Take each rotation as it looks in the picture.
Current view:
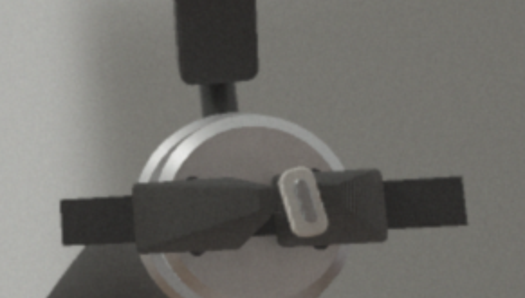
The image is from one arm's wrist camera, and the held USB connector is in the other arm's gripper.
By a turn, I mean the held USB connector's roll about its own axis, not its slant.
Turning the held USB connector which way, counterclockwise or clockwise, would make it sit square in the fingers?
clockwise
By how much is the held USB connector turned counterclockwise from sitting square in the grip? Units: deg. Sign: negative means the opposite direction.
+11.2
